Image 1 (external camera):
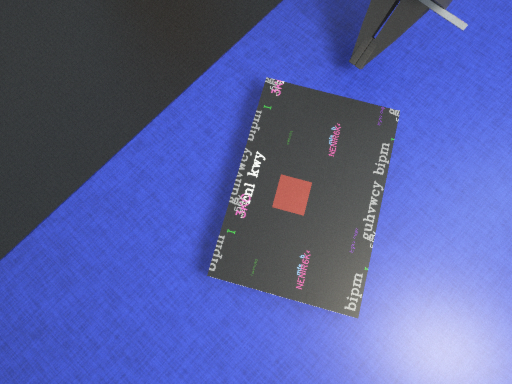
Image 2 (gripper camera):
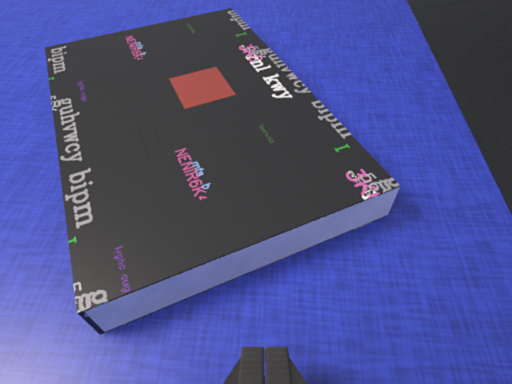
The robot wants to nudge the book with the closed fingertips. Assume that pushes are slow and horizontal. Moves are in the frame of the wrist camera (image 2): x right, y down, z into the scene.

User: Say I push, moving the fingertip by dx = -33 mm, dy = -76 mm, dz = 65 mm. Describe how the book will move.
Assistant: It slides along with almost no turn.

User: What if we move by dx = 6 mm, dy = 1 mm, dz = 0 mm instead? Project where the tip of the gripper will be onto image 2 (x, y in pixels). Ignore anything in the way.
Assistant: (283, 370)

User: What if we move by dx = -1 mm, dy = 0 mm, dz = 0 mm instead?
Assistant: (260, 366)

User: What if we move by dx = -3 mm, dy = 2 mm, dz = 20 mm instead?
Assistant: (256, 346)
